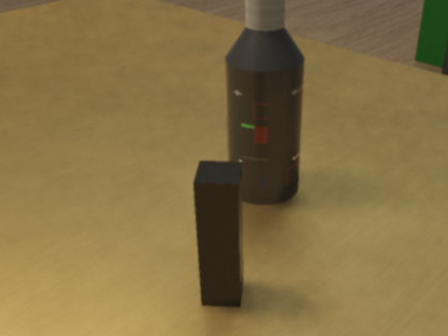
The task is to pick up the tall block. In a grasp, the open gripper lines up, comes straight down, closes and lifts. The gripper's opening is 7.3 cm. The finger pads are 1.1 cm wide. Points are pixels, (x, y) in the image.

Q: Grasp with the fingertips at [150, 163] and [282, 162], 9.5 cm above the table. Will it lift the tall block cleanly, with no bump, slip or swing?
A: No
